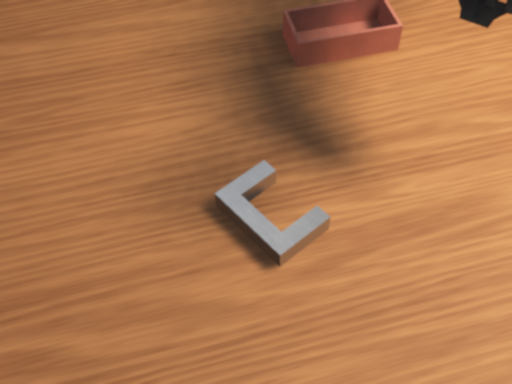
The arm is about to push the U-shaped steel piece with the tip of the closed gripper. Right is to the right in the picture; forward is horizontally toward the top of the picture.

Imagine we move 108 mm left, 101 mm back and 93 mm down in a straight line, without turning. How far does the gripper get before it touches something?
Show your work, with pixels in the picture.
Path of the gripper's tip: (473, 23) to (338, 195)
Height above the table: 163 mm to 70 mm
Nothing is in the way.
Answer: All the way
